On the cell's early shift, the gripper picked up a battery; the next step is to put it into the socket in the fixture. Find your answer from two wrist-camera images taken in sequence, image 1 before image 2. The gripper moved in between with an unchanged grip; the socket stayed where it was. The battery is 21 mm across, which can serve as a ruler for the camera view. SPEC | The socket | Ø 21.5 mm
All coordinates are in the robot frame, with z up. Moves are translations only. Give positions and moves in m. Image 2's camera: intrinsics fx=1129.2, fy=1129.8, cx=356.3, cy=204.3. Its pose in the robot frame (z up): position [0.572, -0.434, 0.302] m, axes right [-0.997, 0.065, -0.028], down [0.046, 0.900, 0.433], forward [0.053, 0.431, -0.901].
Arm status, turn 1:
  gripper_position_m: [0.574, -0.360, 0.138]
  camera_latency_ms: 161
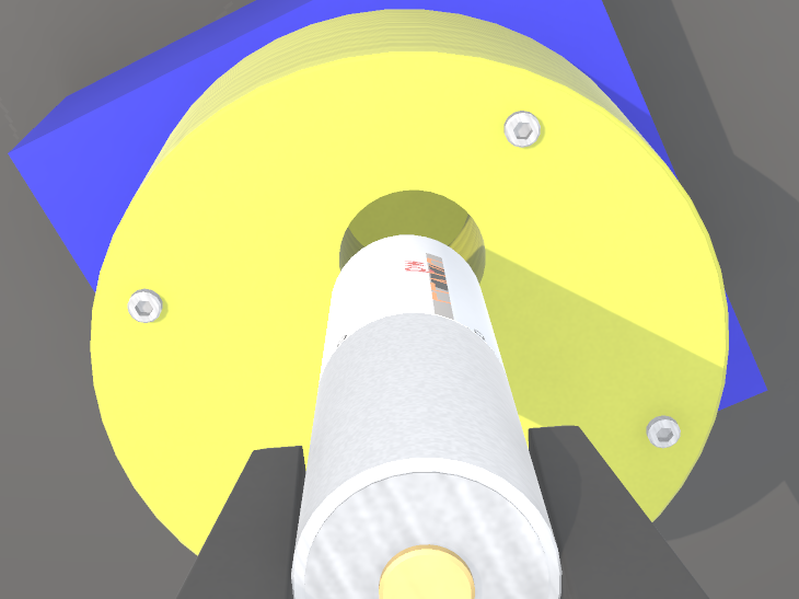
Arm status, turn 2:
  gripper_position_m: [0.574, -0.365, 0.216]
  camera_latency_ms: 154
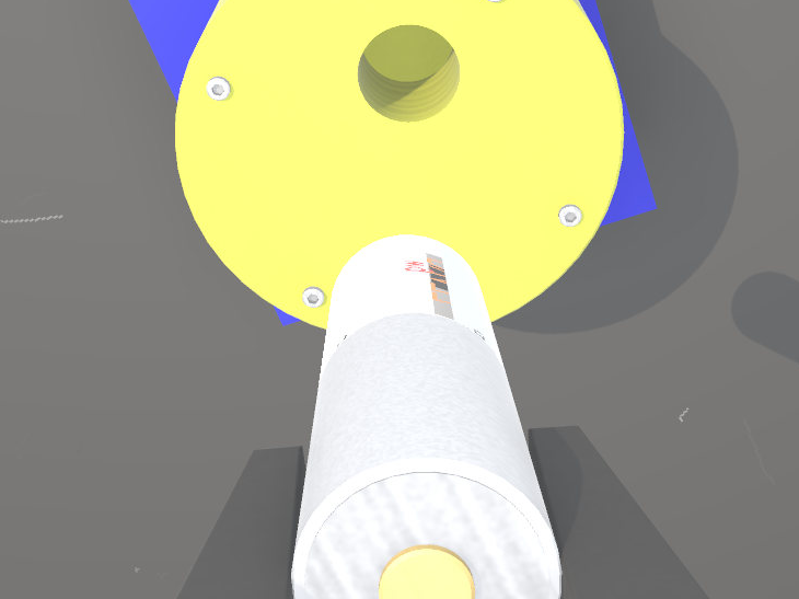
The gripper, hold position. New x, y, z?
[0.574, -0.365, 0.216]
